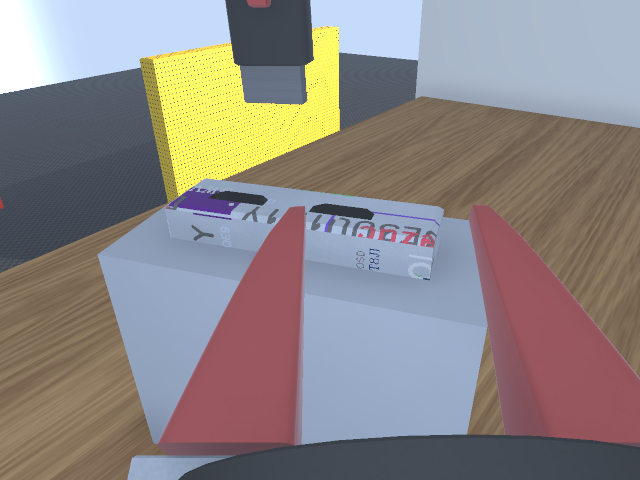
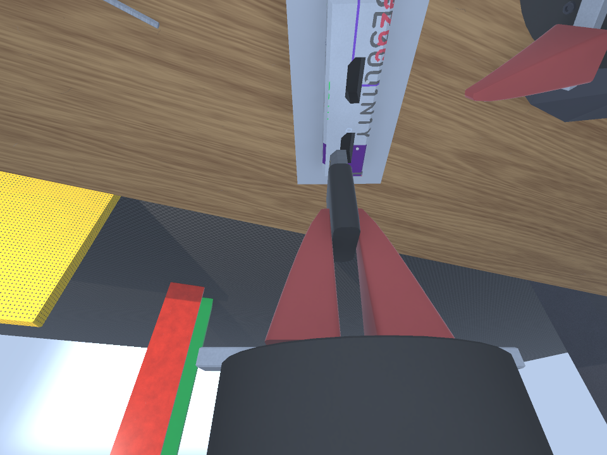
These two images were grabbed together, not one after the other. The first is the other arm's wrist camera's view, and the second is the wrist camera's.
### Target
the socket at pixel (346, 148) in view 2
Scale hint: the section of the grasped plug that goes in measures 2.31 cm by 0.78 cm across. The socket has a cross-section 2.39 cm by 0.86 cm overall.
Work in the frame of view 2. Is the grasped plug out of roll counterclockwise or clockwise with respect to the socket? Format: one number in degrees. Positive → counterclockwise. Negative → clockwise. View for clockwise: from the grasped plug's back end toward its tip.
-1
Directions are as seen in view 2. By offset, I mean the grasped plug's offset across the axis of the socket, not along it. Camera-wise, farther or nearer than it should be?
Nearer
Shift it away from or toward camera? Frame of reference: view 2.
Away
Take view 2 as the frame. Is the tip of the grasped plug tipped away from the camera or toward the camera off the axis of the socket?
toward
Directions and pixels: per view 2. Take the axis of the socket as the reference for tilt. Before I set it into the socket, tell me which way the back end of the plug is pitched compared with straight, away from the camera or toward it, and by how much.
Away from the camera by 2°
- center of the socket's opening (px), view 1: (239, 197)
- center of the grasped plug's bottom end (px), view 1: (277, 101)
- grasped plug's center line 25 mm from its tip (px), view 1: (270, 27)
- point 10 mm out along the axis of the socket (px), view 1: (237, 173)
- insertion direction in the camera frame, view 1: [0.02, 0.87, 0.50]
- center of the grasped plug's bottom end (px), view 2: (336, 167)
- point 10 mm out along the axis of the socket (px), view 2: (347, 158)
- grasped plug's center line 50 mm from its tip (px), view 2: (344, 245)
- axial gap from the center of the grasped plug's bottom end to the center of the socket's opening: 0.036 m
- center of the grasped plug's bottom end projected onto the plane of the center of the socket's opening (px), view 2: (333, 128)
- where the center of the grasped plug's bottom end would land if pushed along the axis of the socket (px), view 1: (283, 191)
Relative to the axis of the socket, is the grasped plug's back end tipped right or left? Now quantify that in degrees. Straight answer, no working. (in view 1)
left, 2°
